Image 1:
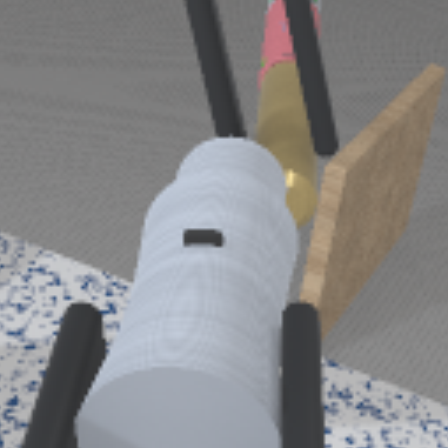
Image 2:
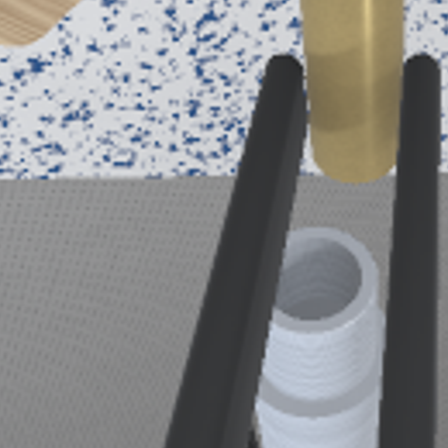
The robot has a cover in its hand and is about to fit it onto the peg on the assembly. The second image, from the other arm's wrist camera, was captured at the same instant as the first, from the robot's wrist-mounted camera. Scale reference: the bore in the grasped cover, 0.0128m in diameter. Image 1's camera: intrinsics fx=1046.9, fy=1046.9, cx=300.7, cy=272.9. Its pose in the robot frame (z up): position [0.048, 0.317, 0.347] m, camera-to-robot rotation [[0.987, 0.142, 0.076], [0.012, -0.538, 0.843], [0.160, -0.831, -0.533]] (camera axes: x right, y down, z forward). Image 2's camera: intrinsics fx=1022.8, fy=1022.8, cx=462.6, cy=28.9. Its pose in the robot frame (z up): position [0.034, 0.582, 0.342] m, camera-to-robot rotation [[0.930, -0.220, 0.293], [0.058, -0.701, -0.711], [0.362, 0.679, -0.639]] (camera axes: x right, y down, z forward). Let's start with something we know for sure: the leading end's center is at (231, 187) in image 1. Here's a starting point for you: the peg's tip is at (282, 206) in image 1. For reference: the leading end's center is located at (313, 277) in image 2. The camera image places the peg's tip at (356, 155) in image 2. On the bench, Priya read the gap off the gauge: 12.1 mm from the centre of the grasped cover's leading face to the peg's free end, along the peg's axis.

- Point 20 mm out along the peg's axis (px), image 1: (278, 269)
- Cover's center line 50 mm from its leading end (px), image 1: (192, 378)
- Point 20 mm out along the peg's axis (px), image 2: (358, 238)
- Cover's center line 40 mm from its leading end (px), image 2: (321, 419)
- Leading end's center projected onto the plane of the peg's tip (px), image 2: (309, 226)
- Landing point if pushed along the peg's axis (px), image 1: (236, 152)

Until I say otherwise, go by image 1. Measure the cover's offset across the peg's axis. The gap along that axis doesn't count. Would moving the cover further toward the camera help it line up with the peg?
No

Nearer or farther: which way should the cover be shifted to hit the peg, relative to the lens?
Farther

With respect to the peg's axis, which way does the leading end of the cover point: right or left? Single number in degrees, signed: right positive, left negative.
1

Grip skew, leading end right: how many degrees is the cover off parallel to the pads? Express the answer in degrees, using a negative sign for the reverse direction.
2

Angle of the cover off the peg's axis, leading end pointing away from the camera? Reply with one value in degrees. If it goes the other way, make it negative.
2

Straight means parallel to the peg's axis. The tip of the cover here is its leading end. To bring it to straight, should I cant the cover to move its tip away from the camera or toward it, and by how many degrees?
Tip toward the camera, 2°

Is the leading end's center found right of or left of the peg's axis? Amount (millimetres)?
Left, 8.4 mm

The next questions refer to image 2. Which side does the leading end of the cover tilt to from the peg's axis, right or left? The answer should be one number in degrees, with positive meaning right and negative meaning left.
1
